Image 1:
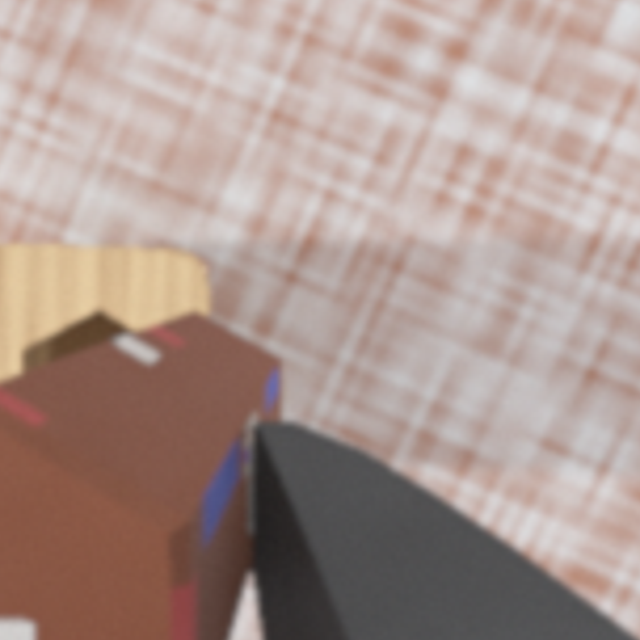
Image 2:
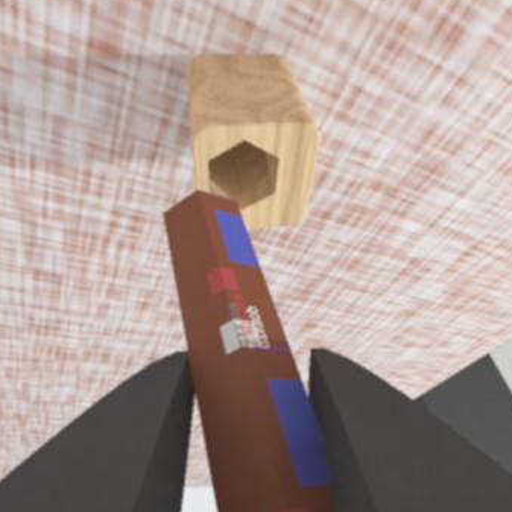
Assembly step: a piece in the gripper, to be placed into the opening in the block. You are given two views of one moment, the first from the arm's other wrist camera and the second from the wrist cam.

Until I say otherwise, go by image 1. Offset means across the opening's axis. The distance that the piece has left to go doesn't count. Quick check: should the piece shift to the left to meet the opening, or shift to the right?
It should shift to the left.
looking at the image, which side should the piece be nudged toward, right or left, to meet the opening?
left
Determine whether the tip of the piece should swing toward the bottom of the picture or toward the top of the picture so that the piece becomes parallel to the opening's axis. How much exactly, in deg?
1° up
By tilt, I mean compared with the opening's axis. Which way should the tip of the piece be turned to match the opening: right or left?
Left
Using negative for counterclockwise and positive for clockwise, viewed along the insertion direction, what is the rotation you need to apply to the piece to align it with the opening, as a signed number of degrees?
+3°
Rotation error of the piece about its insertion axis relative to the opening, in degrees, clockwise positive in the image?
-3
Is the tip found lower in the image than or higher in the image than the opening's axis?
Higher
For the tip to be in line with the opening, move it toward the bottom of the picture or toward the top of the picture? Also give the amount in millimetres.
2.4 mm down
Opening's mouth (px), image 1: (96, 398)
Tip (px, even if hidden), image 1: (197, 406)
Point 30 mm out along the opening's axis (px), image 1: (79, 422)
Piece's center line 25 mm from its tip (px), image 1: (176, 428)
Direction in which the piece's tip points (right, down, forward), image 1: [0.23, -0.05, 0.97]
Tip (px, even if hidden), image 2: (201, 221)
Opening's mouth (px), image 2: (243, 177)
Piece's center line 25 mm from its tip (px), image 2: (213, 264)
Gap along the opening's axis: 25.4 mm
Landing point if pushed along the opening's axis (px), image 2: (199, 185)
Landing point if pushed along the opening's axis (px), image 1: (198, 387)
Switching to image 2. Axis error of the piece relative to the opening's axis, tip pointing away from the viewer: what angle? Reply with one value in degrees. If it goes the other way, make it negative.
-1
